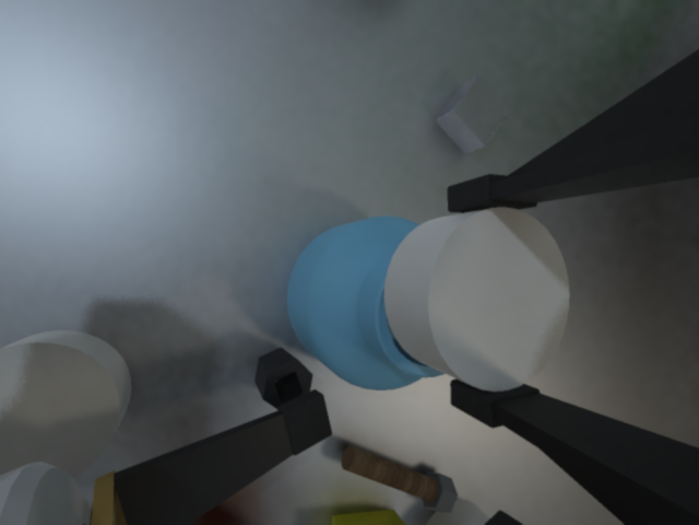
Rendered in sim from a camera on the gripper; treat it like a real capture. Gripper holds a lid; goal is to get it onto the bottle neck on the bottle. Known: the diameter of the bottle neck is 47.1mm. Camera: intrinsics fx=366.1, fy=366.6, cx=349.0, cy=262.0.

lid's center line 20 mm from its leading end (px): x=494, y=297
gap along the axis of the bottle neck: 8.7 mm
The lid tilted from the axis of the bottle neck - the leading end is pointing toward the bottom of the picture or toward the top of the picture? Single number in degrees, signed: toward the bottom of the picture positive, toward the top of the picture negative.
0
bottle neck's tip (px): x=434, y=312
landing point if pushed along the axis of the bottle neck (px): x=435, y=290
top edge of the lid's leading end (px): x=461, y=219
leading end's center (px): x=450, y=292
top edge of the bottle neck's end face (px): x=443, y=250
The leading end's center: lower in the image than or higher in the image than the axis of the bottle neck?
higher
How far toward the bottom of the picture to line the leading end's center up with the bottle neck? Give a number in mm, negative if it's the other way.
7.8
